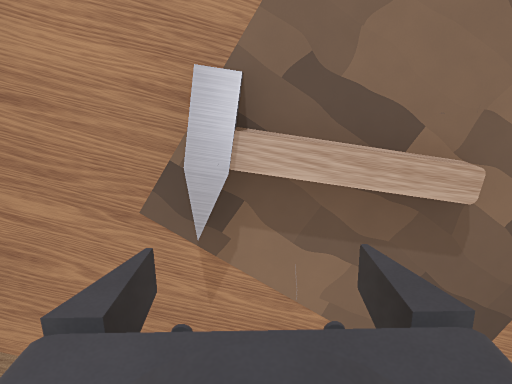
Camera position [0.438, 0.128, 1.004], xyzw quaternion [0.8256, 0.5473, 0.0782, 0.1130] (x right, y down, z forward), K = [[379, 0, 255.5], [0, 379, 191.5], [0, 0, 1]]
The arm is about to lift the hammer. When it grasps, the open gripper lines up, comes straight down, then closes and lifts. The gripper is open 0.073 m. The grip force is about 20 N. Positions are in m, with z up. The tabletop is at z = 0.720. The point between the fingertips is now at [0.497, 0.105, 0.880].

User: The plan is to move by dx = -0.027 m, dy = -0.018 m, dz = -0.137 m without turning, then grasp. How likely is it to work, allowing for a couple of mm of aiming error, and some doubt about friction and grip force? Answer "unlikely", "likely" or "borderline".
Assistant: borderline

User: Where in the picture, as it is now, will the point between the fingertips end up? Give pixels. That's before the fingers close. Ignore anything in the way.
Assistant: [216, 152]

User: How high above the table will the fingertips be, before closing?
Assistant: 0.023 m

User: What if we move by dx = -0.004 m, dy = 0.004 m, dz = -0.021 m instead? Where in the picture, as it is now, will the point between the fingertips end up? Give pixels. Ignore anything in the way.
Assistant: [262, 232]

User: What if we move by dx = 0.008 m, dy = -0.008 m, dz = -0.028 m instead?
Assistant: [247, 259]
